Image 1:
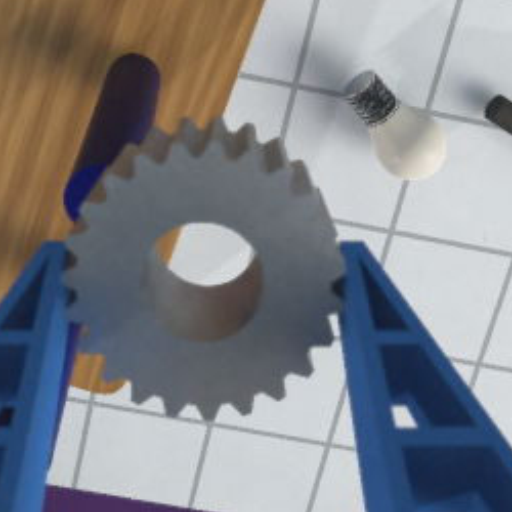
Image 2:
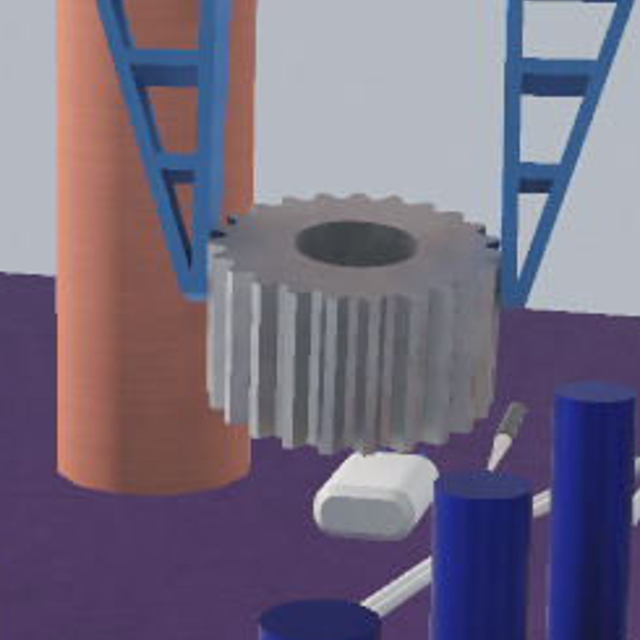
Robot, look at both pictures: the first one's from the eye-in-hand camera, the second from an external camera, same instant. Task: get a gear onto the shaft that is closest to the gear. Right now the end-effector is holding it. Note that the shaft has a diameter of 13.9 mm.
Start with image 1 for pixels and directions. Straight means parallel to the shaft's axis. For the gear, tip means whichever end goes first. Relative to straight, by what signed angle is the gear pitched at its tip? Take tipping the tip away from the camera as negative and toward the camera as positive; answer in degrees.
-11°
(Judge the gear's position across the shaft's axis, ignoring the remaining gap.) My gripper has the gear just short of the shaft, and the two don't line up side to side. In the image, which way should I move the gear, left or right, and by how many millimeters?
Left, 18.4 mm
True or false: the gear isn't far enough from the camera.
True
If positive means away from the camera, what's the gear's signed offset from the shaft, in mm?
-2.6 mm
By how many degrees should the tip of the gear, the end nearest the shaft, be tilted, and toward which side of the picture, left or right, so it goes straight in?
3° to the left
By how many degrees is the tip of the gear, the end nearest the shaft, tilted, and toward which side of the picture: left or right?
3° to the right
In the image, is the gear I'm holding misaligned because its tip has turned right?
Yes
